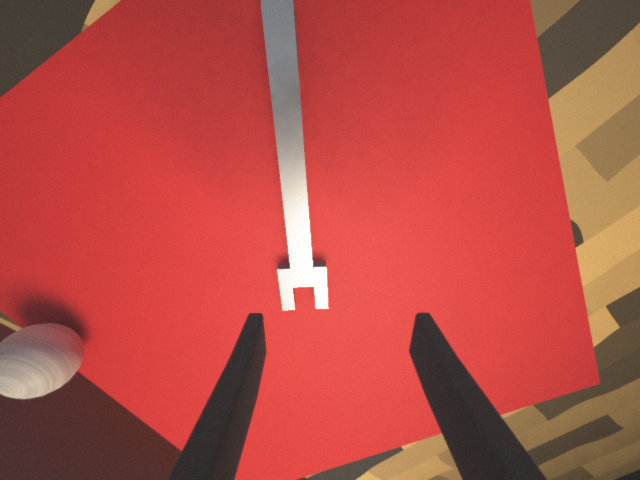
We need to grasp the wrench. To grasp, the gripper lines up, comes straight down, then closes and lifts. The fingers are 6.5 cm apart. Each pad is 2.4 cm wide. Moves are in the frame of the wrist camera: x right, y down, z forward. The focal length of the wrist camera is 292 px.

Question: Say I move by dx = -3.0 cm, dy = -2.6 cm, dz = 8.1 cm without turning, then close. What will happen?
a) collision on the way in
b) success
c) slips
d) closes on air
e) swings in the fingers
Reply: b

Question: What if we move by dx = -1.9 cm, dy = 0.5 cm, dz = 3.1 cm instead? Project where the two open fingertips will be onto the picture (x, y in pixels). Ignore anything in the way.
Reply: (240, 325) and (359, 324)

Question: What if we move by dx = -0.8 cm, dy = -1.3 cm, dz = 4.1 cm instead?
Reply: (264, 288) and (376, 288)
